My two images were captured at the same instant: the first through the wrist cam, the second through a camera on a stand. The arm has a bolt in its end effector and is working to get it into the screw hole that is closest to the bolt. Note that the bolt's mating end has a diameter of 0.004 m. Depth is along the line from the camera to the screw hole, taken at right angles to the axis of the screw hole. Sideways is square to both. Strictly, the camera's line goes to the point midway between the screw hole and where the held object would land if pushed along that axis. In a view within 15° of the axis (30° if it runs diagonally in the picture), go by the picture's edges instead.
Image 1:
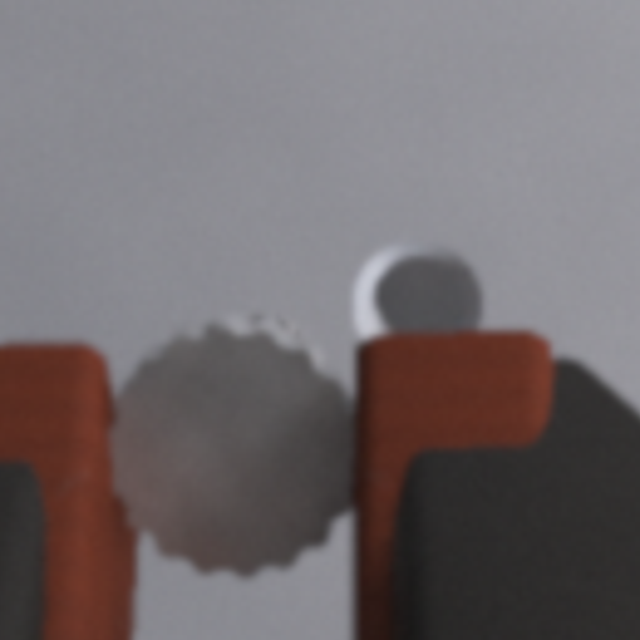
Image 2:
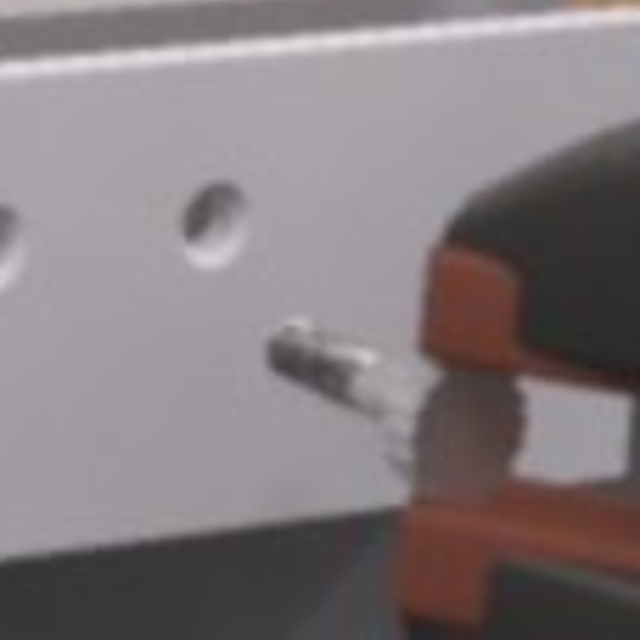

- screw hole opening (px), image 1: [418, 305]
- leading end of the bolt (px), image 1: [269, 359]
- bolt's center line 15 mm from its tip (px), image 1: [240, 436]
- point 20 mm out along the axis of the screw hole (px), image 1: [403, 398]
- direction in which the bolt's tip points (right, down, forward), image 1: [-0.02, -0.31, 0.95]
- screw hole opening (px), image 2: [215, 225]
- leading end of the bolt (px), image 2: [286, 346]
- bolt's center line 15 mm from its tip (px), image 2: [438, 416]
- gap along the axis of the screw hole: 0.0073 m
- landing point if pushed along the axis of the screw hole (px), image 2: [216, 314]
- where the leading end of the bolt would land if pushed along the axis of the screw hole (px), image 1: [281, 328]
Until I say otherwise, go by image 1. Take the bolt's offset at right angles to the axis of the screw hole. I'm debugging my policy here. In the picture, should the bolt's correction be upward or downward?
Upward
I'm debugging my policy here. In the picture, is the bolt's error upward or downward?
Downward
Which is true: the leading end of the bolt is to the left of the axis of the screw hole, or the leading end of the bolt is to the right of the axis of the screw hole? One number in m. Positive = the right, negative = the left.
-0.0062
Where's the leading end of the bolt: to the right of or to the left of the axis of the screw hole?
left
